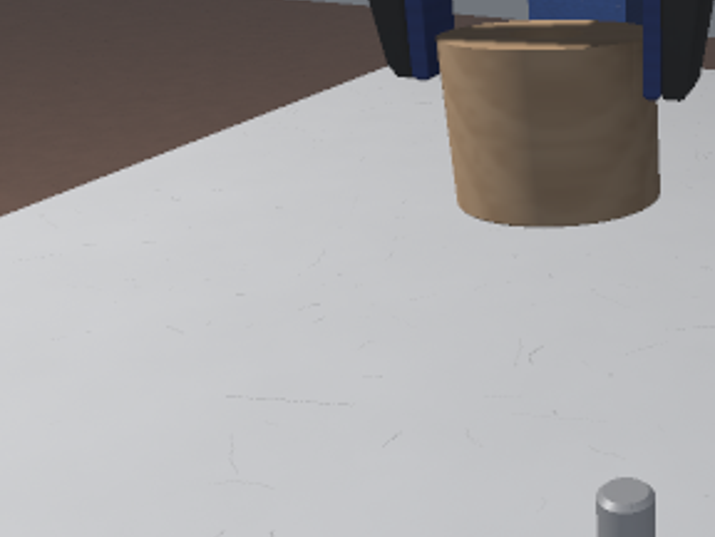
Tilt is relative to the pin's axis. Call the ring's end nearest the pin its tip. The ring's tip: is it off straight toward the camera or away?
Toward, by 3°.
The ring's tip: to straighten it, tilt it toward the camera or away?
Away, by 3°.
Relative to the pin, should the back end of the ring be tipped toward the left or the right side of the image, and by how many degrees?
Toward the right side, 3 degrees
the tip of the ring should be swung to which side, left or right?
left
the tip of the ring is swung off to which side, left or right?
right
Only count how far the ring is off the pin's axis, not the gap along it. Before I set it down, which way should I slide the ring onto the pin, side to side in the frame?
Right
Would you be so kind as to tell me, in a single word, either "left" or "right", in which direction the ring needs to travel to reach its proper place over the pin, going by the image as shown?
right
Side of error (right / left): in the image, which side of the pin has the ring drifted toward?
Left
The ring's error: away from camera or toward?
Away from the camera.
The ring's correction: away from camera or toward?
Toward the camera.
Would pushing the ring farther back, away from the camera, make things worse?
Yes
